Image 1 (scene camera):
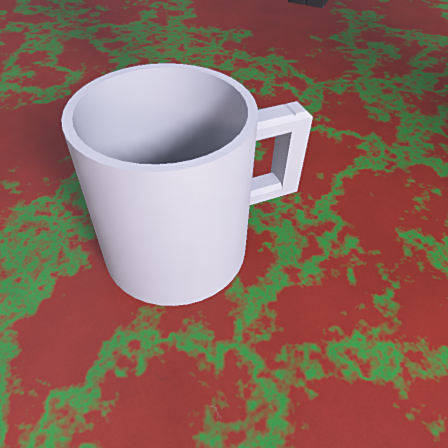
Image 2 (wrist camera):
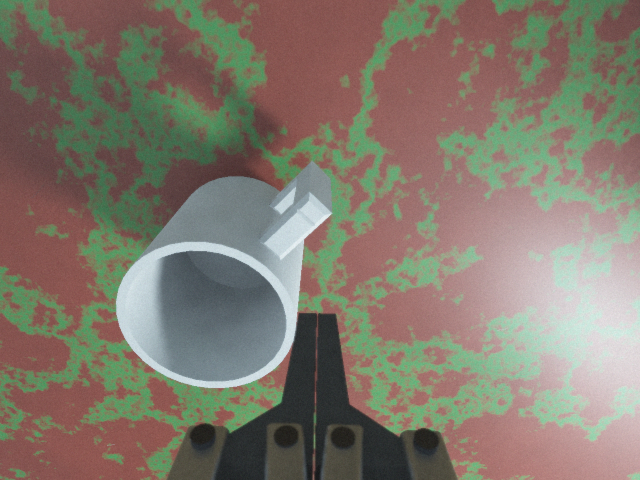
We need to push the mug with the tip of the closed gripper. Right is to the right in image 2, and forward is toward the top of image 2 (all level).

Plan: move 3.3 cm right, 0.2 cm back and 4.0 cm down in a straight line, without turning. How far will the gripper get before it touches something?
All the way
